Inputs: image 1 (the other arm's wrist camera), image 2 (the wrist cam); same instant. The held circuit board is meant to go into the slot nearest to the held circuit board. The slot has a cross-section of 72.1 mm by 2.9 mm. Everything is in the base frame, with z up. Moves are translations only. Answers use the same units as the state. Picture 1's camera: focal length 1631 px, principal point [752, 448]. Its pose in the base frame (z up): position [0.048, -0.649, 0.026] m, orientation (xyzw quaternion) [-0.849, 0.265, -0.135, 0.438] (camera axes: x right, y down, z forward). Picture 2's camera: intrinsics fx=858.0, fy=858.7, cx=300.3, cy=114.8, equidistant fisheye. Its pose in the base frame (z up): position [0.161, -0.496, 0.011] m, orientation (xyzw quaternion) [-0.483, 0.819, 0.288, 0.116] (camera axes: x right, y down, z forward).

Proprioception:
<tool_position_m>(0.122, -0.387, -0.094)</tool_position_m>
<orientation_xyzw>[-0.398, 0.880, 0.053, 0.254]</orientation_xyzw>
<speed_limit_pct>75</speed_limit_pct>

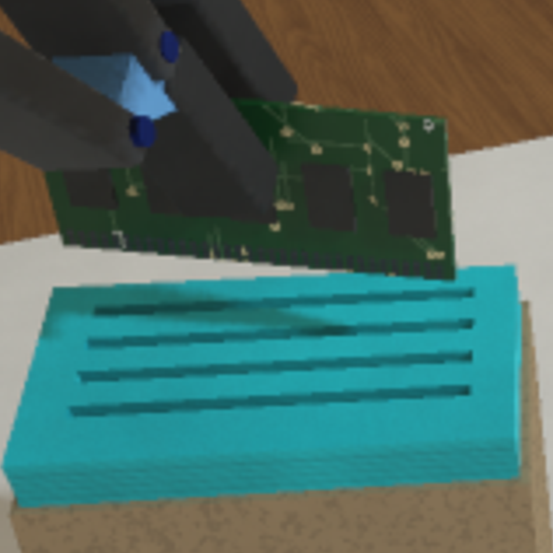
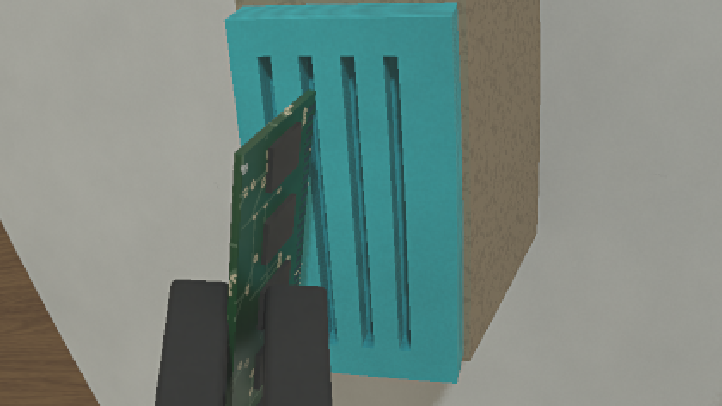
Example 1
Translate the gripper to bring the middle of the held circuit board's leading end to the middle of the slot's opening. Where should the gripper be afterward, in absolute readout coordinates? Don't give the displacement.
(0.124, -0.383, -0.112)

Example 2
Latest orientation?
[-0.398, 0.880, 0.053, 0.254]
